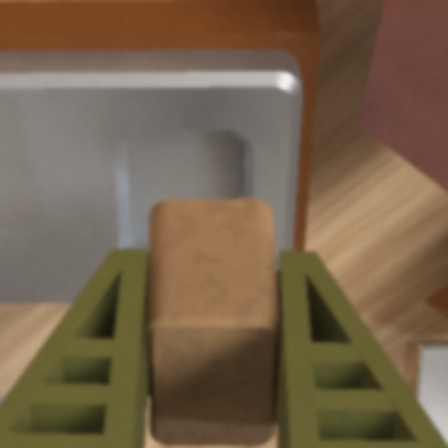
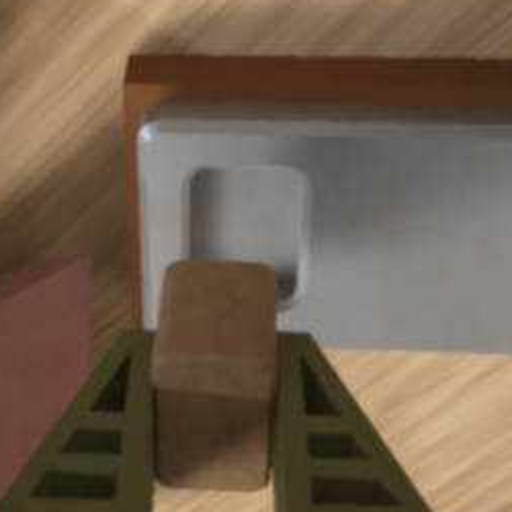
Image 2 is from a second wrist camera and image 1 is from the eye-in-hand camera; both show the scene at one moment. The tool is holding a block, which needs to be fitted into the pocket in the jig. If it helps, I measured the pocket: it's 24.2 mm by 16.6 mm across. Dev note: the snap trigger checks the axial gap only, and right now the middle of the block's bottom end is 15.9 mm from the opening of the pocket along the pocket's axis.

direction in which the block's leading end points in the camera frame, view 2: [0.08, -0.59, 0.80]

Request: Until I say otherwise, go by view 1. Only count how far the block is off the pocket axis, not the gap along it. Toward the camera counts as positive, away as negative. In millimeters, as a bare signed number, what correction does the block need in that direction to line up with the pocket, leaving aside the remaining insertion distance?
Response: -3

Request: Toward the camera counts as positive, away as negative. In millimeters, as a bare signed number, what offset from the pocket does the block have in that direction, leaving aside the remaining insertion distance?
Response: 3
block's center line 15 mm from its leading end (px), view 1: [212, 346]
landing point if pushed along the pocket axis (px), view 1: [208, 188]
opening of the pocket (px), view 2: [244, 242]

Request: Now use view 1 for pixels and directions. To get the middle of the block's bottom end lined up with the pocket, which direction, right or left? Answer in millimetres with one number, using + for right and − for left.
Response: -3

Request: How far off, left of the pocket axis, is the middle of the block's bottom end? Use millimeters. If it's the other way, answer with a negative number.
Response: -3
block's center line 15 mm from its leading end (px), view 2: [214, 393]
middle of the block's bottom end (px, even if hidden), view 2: [218, 326]

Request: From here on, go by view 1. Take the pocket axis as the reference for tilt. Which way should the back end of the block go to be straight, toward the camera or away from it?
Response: Toward the camera, by 3°.
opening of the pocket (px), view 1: [184, 207]
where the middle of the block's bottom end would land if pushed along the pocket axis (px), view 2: [222, 260]
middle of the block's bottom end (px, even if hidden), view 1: [210, 262]
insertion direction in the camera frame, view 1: [0.03, -0.64, 0.77]
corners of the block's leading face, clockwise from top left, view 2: [168, 261], [271, 264], [265, 386], [170, 383]
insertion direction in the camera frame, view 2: [0.08, -0.63, 0.77]

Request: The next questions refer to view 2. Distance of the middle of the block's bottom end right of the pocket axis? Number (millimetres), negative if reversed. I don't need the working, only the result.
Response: -3
